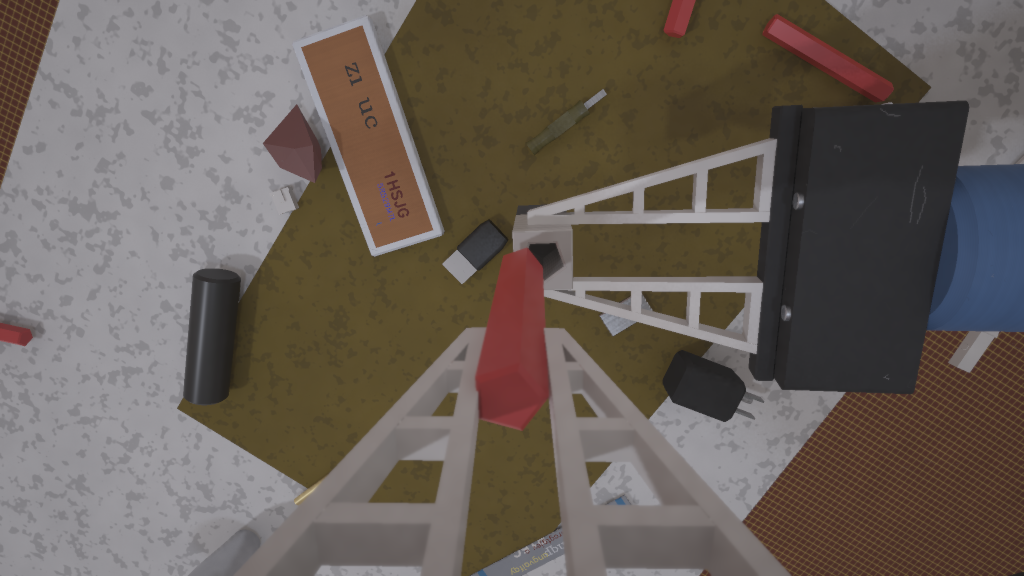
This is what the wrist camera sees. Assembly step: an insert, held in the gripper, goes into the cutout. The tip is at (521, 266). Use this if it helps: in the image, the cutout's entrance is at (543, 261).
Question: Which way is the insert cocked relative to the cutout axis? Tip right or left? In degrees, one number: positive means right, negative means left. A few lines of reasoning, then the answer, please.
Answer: Tip at (521, 266)
50 mm back along its center line: (515, 327)
If it were straight, that would be at (515, 325)
The difference has a component of 0.4 px right
At about 4.61 px/mm, that's 0.4 / 4.61 = 0.1 mm
Its tail end leans asin(0.1 / 50) = 0° that way
Final answer: 0
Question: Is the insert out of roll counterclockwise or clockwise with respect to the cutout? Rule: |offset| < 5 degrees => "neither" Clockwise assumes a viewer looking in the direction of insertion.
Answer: Counterclockwise
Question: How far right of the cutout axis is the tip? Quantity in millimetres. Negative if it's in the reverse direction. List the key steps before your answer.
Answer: Tip at (521, 266), cutout at (543, 261)
Gap along the axis ≈ 6.0 mm
Pushed straight in, it lands at (521, 261)
Its miss has a component of 21.5 px left
Scale that way ≈ 3.16 px/mm
Offset = 21.5 / 3.16 = 6.8 mm
Final answer: -6.8
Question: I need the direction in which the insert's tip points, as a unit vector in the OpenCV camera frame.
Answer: [0.04, -0.30, 0.95]
